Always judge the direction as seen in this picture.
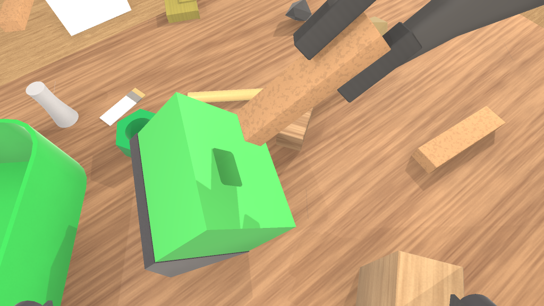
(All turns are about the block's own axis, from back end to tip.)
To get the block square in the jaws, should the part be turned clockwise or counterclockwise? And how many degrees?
Clockwise, 28°

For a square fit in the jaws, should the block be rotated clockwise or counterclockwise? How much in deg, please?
Clockwise, 28°
